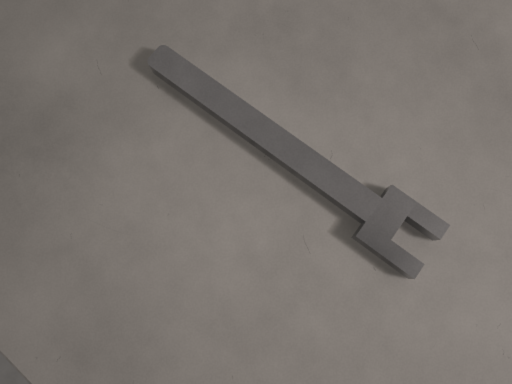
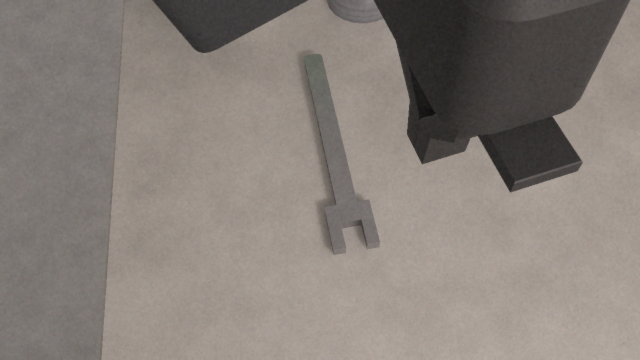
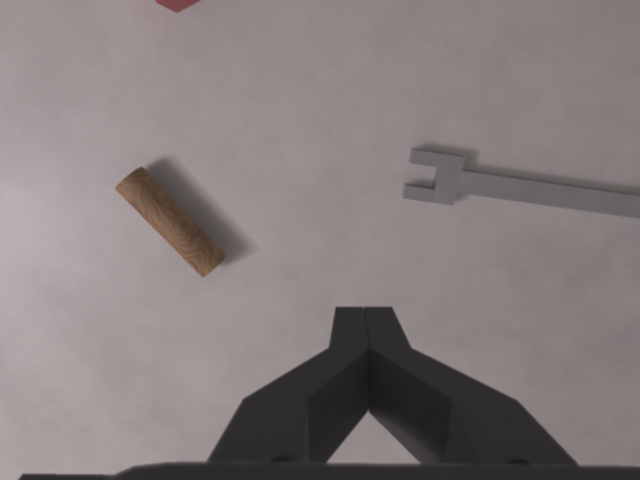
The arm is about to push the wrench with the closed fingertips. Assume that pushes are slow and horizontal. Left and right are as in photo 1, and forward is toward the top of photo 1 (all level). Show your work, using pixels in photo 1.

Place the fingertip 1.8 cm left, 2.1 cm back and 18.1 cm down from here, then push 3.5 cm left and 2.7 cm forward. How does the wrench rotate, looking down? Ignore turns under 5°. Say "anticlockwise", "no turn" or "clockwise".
Center of mass: (297, 158)
Path: (489, 306) to (413, 252)
Looking along the push, its line passes 0.5 cm left of the center of mass.
The fingertip meets that side 38° from head-on, so it slides along it, and the force ends up near the center of mass.
Answer: no turn
